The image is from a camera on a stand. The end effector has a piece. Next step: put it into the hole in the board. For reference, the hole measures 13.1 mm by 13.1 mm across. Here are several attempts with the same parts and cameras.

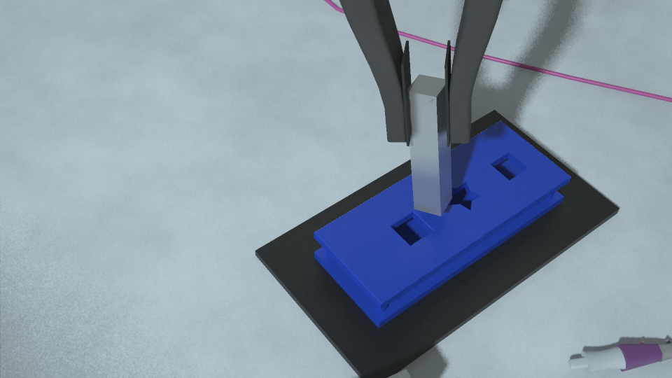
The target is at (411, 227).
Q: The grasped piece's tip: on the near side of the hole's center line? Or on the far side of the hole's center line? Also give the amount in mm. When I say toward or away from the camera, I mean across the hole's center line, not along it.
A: 9.2 mm to the far side

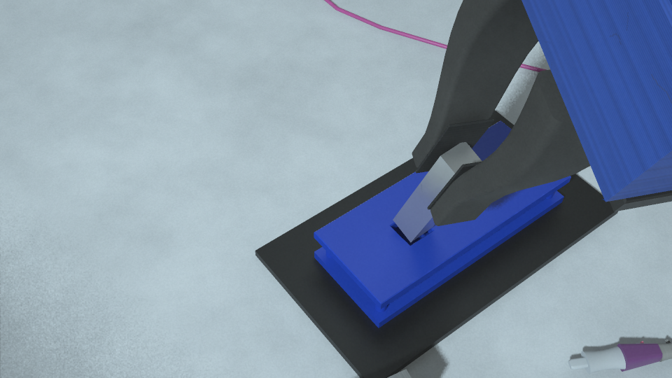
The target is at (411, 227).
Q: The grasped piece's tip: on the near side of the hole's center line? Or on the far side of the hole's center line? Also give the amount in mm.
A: 0.1 mm to the near side
